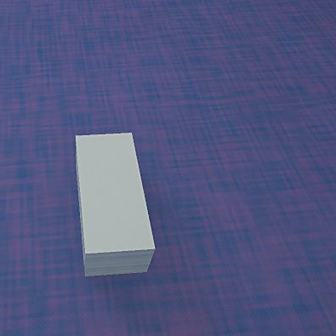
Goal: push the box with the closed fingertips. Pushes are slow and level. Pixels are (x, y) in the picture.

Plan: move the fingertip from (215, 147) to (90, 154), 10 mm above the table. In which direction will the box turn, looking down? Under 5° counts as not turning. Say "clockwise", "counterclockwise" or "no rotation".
counterclockwise
